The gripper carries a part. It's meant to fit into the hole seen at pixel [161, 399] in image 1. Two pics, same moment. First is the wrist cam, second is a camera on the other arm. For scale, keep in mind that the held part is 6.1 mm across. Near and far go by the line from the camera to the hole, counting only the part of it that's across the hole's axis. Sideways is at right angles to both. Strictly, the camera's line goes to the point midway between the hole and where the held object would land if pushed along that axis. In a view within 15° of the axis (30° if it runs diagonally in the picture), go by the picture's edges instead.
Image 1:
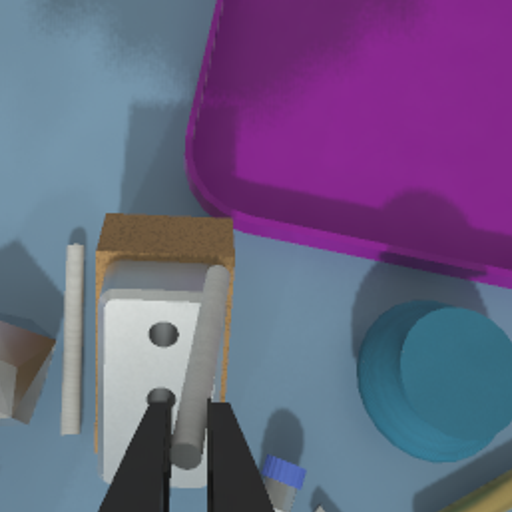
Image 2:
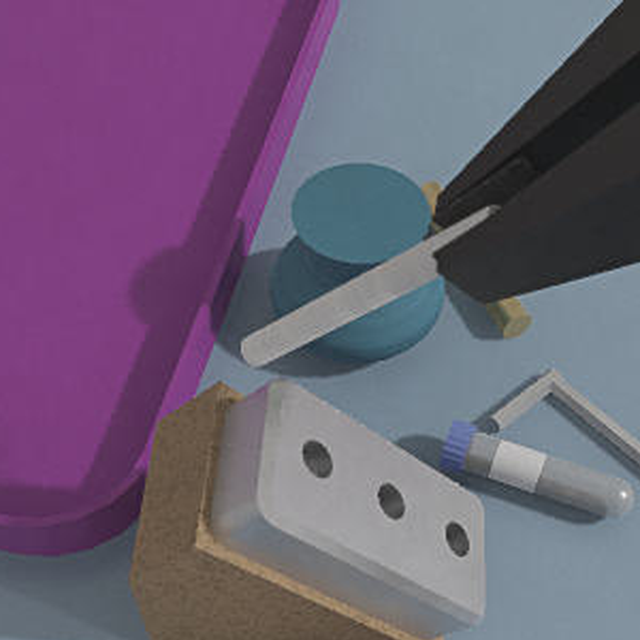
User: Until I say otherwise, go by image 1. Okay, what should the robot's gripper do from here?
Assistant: Swing the part's tail end 7° right, pivoting on its leading end. Shift the part 14.1 mm left and 41.1 mm away from the camera. Then push it straight in.
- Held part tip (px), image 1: (218, 275)
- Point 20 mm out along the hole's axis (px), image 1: (156, 456)
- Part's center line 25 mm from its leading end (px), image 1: (207, 337)
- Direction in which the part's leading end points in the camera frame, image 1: [0.12, -0.31, 0.94]
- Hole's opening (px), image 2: (391, 501)
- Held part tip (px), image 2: (253, 351)
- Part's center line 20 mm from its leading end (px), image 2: (324, 314)
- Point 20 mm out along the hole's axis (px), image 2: (465, 467)
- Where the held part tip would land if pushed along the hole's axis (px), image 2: (246, 356)
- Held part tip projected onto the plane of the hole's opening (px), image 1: (218, 270)
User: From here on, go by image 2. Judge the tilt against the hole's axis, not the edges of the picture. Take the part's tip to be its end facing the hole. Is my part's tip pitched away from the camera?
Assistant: Yes.
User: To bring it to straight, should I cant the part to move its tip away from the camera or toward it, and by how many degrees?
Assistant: Tip toward the camera, 5°
